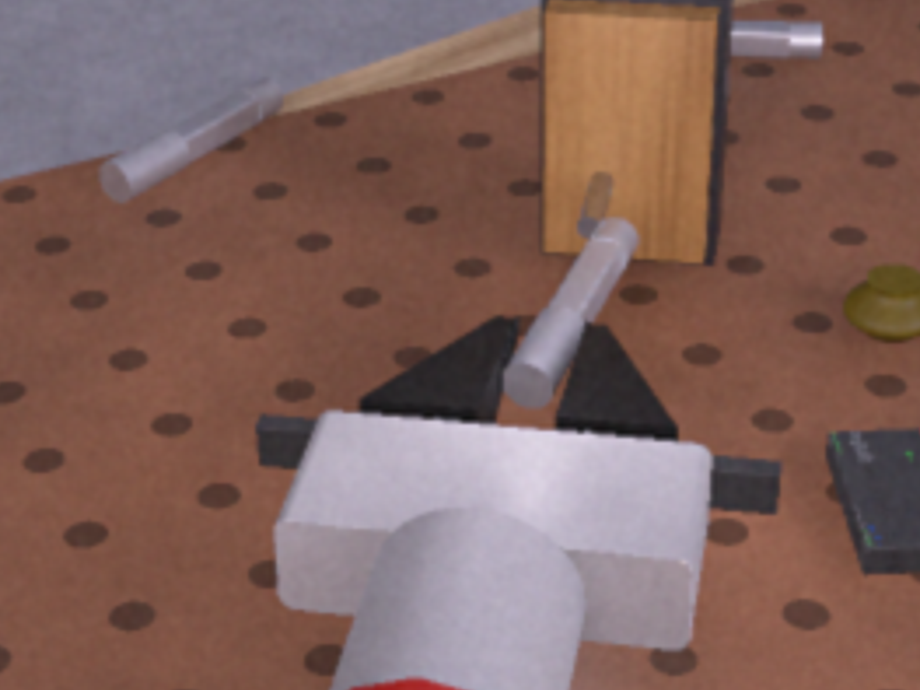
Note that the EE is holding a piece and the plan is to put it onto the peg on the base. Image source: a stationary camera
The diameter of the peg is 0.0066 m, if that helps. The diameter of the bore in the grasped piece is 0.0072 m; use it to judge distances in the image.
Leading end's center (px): [617, 236]
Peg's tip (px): [589, 228]
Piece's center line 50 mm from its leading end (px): [554, 340]
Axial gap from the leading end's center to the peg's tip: 1.2 mm
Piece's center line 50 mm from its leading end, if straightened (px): [591, 339]
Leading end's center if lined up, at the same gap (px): [588, 230]
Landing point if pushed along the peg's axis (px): [618, 233]
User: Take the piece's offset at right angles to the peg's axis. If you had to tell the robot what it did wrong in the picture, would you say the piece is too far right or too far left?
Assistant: I'd say it's too far right.
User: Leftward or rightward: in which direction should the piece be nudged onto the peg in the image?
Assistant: Leftward
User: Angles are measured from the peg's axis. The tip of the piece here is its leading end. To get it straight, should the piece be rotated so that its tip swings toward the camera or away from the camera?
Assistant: Away from the camera
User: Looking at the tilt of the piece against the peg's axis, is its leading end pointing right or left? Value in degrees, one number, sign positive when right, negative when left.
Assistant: 10
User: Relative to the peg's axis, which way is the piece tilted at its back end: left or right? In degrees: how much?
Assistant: Left, 10°
